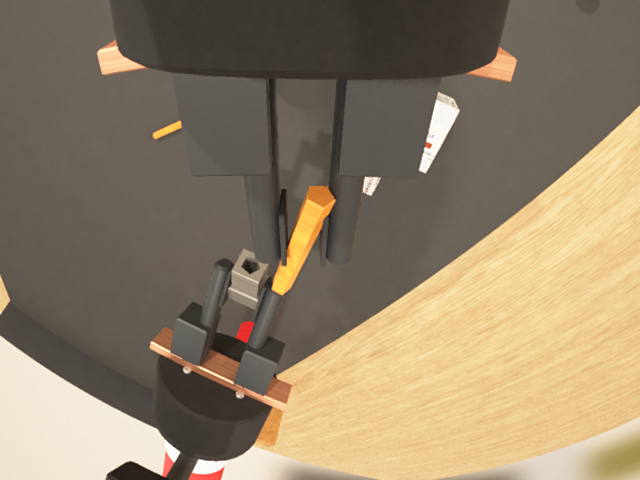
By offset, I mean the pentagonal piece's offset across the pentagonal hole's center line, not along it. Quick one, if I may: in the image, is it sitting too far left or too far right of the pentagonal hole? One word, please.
right
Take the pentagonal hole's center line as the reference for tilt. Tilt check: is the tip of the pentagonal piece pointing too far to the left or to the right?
left
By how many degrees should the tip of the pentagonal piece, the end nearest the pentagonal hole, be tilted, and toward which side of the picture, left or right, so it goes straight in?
2.8° to the right
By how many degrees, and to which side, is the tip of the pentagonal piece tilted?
2.8° to the left
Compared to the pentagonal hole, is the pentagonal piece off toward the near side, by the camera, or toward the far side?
Toward the near side, 12.9 mm.
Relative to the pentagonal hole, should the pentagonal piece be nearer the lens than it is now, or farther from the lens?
Farther
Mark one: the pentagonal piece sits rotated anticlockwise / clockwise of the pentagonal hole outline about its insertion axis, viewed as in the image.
anticlockwise
